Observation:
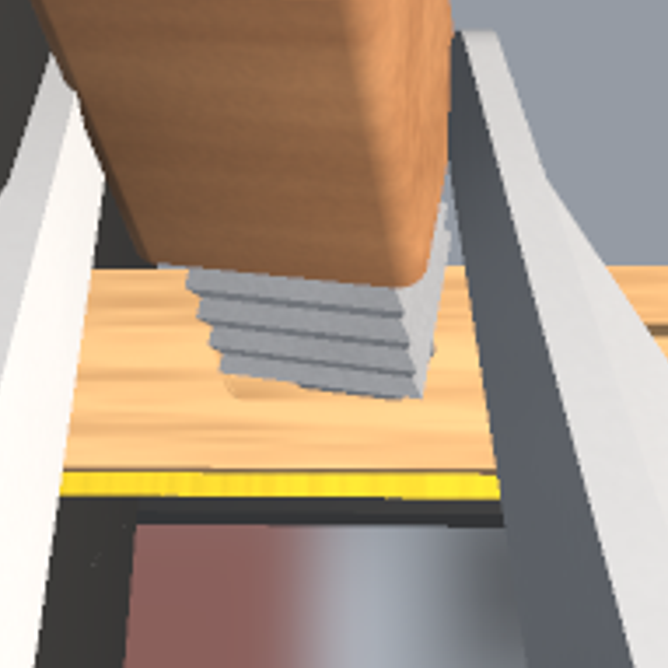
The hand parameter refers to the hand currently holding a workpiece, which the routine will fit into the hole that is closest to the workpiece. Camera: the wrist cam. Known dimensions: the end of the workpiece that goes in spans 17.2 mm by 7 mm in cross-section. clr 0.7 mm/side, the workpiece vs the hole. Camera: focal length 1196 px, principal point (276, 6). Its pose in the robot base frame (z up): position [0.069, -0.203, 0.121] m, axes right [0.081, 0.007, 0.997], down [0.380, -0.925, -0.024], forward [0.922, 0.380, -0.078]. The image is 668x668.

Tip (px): (355, 367)
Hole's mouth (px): (288, 361)
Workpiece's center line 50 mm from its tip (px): (271, 41)
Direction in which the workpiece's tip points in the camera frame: [0.18, 0.74, 0.65]

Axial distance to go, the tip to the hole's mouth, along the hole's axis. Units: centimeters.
Unclear from nearly end-on: probably 0.00 to 1.10 cm. A look from the side would settle it.
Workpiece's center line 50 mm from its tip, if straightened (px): (340, 296)
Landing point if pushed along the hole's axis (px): (356, 372)

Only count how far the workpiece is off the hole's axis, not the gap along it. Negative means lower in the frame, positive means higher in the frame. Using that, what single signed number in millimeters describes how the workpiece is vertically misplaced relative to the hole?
-1.2 mm

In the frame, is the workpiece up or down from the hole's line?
It's down from the line in the frame.

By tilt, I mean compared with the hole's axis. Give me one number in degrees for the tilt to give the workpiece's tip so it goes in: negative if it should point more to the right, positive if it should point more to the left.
+6°

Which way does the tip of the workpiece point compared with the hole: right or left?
Right

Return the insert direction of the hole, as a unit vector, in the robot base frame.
[1.00, 0.00, 0.00]

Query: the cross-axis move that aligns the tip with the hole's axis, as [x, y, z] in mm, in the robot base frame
[0.0, 1.2, -7.7]

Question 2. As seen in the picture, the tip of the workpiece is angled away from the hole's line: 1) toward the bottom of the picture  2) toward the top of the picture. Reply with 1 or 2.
1

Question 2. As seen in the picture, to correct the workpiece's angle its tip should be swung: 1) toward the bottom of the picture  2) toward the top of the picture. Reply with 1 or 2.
2

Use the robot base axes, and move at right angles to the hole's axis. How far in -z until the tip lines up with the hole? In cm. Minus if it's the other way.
0.77

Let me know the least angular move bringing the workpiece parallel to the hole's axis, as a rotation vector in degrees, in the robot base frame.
[0, 7, 26]

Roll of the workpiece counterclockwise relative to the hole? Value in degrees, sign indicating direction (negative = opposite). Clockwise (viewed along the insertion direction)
-10

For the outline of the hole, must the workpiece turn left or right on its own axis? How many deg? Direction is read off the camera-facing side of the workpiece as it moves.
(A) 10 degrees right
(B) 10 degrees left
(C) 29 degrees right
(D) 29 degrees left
A

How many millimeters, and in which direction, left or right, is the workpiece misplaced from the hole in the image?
7.7 mm, right
